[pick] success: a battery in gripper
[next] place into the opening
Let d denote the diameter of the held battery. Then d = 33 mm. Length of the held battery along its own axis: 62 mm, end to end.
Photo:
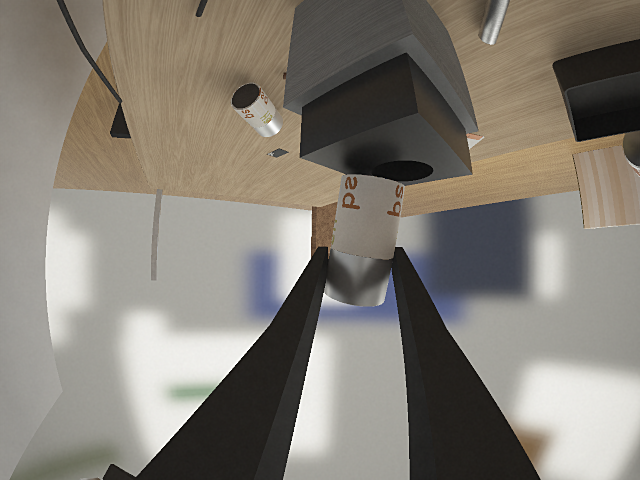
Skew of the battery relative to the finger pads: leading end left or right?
Right
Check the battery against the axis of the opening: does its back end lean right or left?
Left
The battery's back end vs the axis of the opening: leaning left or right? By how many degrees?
Left, 10°
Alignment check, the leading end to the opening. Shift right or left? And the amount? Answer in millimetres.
Right, 16 mm
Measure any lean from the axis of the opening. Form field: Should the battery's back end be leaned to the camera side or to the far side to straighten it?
The back end should be leaned 9° to the camera side.
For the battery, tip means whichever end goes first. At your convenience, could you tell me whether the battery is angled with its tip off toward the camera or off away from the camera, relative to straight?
Toward
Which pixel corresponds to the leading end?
[373, 180]
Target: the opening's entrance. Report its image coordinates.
[402, 172]
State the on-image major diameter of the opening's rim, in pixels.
62 px
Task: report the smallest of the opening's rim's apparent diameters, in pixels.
21 px
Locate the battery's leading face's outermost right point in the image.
[404, 185]
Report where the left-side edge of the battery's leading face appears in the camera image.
[342, 176]
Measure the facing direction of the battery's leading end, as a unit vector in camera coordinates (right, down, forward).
[0.15, -0.98, -0.11]
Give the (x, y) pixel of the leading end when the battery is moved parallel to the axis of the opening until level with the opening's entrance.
[372, 170]
